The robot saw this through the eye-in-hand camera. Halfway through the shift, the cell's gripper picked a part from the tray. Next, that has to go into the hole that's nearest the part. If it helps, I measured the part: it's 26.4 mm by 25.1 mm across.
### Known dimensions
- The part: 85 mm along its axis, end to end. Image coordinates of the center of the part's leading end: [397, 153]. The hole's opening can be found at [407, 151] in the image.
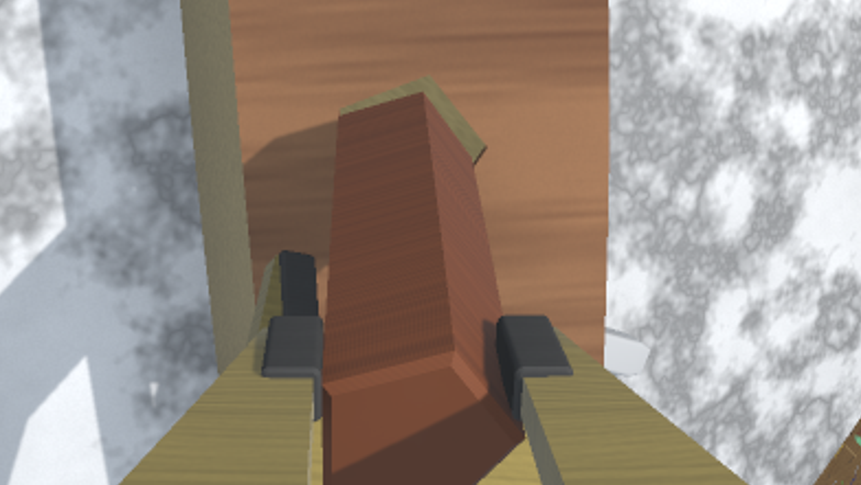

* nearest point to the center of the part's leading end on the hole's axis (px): [412, 168]
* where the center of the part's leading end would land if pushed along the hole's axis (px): [394, 137]
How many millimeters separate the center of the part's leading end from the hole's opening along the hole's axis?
Hard to tell when looking along the axis: about 0 to 23 mm. A side view would help.
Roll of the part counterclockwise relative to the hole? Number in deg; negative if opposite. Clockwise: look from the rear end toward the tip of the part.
-3
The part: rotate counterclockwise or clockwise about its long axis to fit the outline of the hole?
counterclockwise
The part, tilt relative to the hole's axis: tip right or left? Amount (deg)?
1 deg right
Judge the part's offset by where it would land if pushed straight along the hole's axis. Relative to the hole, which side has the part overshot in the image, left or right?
Left
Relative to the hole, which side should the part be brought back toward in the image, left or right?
Right
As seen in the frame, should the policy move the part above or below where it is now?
Below
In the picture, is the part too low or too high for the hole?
It's too high in the picture.
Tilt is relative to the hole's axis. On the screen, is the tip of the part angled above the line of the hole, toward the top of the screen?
Yes
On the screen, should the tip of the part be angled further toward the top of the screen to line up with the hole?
No
